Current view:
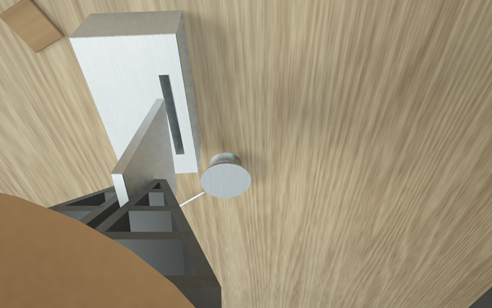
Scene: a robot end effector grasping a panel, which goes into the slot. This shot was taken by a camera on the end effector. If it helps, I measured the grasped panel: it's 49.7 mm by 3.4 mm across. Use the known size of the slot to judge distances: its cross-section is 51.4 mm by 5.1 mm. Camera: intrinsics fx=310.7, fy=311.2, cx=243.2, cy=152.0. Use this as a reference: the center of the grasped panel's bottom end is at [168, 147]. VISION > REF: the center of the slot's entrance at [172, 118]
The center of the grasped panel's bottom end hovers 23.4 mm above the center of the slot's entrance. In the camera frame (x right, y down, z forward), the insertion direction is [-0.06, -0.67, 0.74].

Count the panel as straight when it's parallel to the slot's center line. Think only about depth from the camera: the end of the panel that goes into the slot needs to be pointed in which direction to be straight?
Toward the camera

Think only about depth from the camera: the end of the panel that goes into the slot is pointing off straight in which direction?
Away from the camera

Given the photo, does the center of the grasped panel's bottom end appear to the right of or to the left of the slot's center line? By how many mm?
0.2 mm right

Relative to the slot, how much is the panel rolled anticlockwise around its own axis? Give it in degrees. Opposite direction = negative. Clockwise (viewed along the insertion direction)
-1

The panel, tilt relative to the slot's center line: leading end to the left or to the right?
Right

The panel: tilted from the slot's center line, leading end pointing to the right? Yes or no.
Yes
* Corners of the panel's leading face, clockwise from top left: [156, 98], [164, 98], [177, 188], [171, 188]
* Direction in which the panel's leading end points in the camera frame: [0.00, -0.53, 0.85]
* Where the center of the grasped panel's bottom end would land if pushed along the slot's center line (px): [173, 118]
